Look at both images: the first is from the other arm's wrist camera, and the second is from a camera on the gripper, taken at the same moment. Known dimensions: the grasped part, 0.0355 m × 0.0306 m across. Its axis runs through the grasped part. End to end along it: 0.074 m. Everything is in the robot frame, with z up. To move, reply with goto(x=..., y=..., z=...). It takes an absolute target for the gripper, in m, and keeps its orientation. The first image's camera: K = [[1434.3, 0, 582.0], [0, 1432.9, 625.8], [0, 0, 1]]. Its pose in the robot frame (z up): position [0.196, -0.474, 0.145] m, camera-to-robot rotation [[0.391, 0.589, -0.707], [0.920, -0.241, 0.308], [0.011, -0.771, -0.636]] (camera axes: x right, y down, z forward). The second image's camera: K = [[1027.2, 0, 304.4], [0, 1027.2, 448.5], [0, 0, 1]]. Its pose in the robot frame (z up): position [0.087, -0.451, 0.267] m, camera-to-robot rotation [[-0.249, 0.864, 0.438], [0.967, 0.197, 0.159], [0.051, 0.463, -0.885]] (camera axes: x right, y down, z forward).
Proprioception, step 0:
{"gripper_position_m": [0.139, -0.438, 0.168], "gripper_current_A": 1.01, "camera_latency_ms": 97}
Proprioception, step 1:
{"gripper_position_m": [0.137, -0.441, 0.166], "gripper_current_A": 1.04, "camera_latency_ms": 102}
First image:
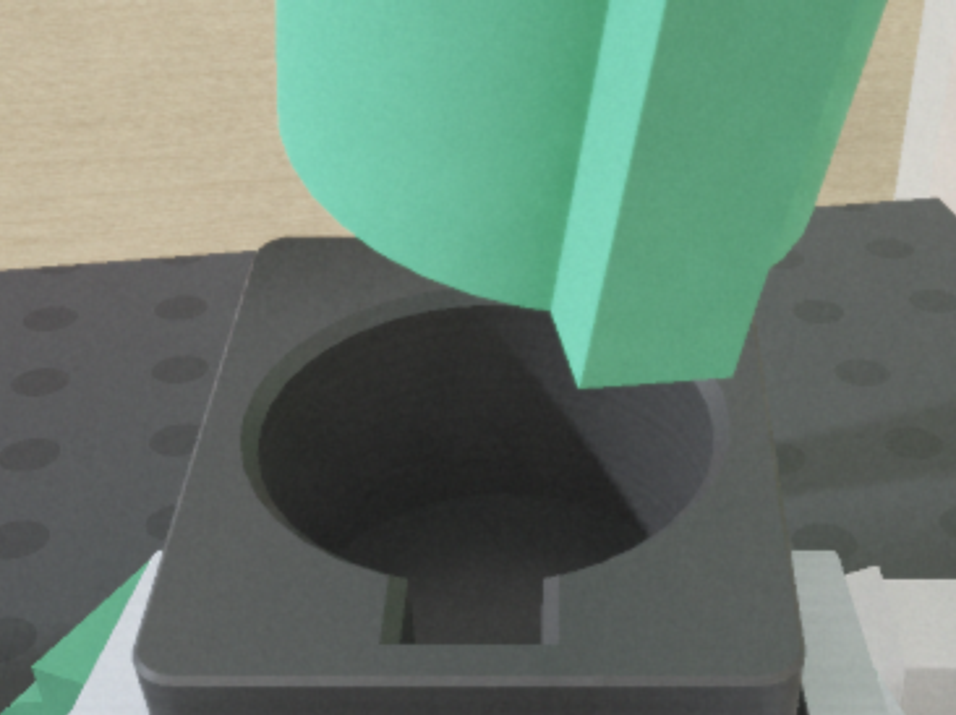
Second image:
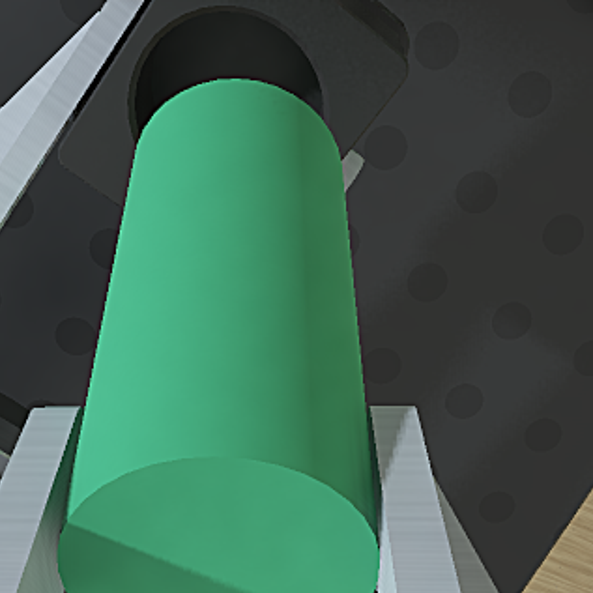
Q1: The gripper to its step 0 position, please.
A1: goto(x=0.139, y=-0.438, z=0.168)
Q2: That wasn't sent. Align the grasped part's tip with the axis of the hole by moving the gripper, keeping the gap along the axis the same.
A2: goto(x=0.134, y=-0.445, z=0.166)
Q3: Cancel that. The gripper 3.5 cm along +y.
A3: goto(x=0.137, y=-0.406, z=0.166)
